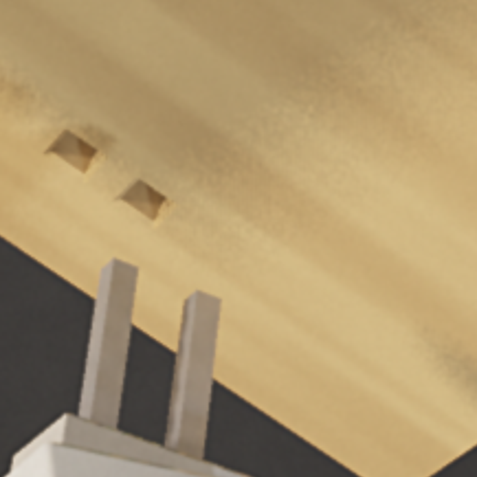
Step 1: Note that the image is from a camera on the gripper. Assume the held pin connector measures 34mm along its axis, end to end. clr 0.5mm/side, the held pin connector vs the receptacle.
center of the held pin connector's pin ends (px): (161, 284)
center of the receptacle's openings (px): (110, 179)
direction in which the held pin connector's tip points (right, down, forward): [0.12, -0.87, 0.48]
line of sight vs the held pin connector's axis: 59.2 degrees
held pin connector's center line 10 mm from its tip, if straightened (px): (97, 421)
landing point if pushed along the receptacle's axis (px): (230, 135)

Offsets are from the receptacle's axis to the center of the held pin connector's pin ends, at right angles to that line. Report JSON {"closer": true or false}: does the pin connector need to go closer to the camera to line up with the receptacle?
{"closer": false}

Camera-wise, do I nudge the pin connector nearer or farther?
farther

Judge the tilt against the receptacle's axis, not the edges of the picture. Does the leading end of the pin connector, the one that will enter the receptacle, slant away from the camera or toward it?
toward

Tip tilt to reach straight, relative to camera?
7.0° away from the camera.

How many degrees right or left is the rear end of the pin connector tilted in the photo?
14.8° right.

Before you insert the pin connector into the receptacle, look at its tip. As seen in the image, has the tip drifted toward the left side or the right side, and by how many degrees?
The left side, 14.8 degrees

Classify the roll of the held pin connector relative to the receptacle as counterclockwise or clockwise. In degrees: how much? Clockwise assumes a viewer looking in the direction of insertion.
clockwise, 0.4 degrees

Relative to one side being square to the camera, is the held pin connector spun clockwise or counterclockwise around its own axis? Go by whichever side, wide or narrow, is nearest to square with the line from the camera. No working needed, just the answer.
clockwise
